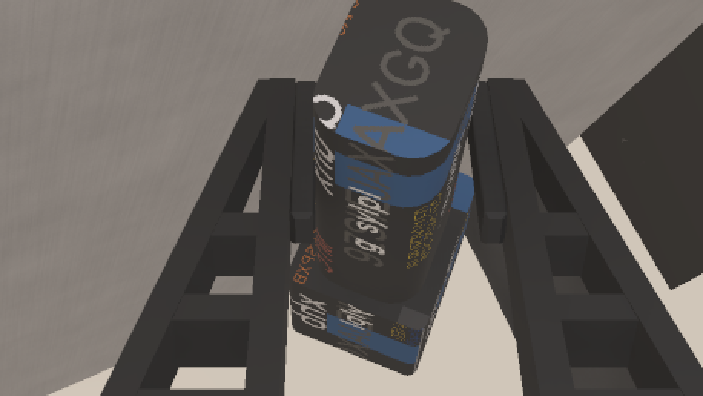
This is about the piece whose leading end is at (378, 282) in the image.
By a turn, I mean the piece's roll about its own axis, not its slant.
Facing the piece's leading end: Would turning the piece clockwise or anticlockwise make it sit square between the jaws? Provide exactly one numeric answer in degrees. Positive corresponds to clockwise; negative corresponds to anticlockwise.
+22

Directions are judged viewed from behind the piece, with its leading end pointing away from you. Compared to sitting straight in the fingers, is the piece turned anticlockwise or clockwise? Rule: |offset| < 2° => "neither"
Clockwise
